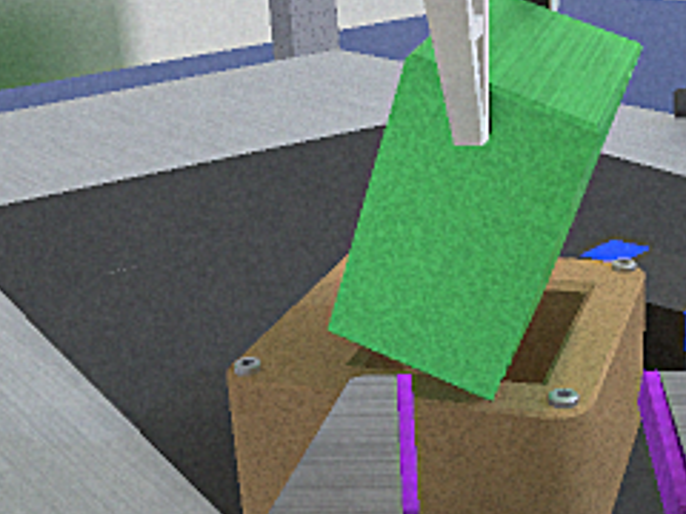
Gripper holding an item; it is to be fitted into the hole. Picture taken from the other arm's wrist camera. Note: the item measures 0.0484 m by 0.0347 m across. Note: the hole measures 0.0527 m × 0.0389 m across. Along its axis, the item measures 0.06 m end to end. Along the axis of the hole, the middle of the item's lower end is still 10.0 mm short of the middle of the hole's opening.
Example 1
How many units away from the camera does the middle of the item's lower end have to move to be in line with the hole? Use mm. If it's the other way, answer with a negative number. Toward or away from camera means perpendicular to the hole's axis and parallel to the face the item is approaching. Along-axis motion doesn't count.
16
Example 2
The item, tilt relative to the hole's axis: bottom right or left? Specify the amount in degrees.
Left, 18°
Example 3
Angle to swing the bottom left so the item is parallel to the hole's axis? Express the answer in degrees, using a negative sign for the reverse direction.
-18
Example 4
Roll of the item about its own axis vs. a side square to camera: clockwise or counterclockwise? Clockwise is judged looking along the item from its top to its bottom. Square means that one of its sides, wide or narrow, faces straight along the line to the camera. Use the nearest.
Clockwise
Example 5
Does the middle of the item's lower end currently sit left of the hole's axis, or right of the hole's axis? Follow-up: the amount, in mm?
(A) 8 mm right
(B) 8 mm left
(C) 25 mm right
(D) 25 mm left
B
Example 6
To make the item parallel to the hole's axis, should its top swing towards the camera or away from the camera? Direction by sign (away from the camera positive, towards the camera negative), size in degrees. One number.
12
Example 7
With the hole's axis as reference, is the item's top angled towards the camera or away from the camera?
Towards
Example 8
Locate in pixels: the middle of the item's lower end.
(443, 309)
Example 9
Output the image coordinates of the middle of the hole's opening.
(479, 321)
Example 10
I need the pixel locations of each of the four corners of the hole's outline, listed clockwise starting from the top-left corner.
(431, 273), (587, 284), (538, 380), (357, 362)
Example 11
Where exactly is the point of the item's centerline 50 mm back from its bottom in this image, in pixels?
(517, 97)
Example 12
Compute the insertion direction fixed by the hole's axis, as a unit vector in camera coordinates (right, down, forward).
[0.06, 0.93, 0.36]
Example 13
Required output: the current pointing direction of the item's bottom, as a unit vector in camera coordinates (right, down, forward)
[-0.25, 0.80, 0.54]
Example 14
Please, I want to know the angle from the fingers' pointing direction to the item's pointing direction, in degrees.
21°
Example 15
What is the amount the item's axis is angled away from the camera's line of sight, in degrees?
57°
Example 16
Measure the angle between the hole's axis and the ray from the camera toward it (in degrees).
67°
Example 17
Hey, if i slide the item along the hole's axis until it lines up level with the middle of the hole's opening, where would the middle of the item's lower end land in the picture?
(445, 352)
